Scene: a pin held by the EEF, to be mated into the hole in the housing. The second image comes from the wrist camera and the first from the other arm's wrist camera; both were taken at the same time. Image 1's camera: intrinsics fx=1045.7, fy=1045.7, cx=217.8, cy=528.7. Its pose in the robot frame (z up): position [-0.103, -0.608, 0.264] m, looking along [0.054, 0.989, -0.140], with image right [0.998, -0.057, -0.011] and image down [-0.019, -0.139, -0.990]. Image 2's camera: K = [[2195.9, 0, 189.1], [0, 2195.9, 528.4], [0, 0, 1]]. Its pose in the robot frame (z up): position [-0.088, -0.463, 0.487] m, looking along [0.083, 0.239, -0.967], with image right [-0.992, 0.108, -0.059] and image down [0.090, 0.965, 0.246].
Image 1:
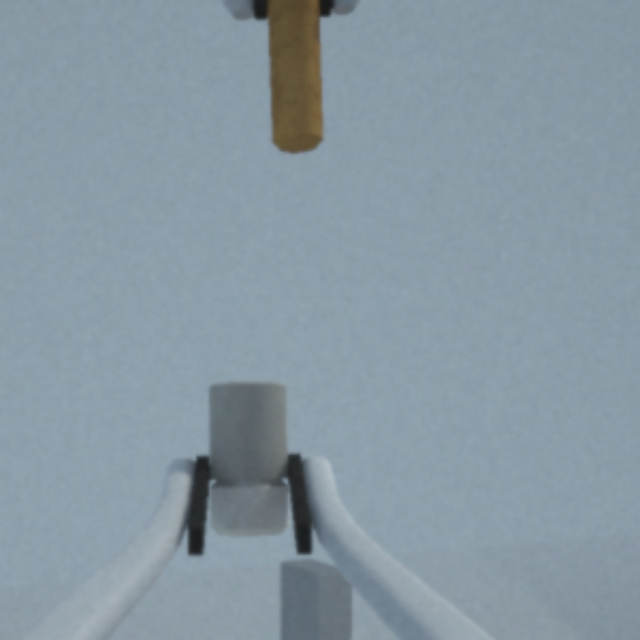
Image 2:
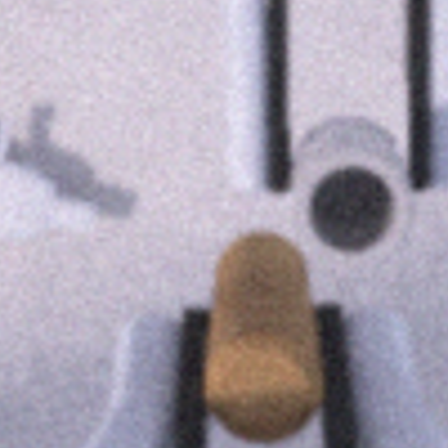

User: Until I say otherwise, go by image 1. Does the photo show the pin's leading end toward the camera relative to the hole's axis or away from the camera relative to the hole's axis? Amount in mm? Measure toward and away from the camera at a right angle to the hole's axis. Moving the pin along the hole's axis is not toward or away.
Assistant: toward, 1.0 mm

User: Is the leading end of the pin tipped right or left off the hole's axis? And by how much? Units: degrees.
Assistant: right, 1°

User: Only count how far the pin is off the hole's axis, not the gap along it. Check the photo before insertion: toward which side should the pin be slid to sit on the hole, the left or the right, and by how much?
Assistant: The left, 8.5 mm

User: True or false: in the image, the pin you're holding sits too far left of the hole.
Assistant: False
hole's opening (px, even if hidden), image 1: [247, 384]
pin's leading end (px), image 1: [298, 148]
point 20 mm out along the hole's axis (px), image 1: [245, 257]
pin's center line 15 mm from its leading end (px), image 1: [294, 48]
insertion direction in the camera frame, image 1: [0.02, 1.00, 0.06]
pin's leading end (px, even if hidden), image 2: [261, 275]
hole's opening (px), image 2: [351, 209]
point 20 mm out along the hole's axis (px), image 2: [356, 249]
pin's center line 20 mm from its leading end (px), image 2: [262, 322]
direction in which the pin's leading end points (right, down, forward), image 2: [0.03, -0.29, 0.96]
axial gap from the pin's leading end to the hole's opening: 36.5 mm
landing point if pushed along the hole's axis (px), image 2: [268, 199]
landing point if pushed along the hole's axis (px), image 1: [300, 382]

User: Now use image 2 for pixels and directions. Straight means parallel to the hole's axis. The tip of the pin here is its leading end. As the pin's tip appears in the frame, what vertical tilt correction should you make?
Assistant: Tip tilted up

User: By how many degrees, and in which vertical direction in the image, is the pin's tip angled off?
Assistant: 2° down
